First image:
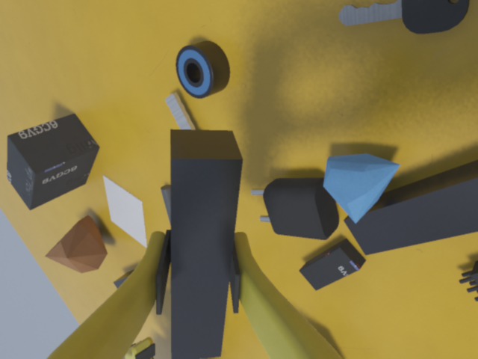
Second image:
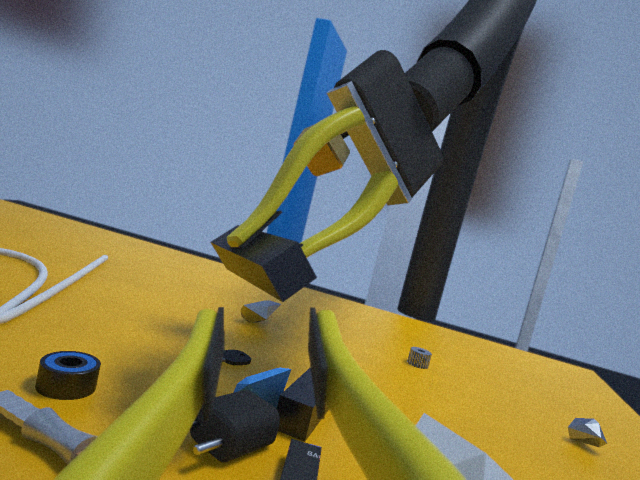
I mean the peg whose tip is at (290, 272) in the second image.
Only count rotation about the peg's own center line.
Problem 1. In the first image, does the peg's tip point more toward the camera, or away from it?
away
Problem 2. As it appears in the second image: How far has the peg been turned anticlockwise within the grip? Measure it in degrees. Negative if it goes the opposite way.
-5
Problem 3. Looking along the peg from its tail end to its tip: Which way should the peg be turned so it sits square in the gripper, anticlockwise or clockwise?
clockwise
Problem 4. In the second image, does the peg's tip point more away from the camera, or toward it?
toward
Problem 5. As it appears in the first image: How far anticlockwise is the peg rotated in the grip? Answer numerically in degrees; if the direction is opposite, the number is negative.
5
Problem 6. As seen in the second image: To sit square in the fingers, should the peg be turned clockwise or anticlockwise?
anticlockwise
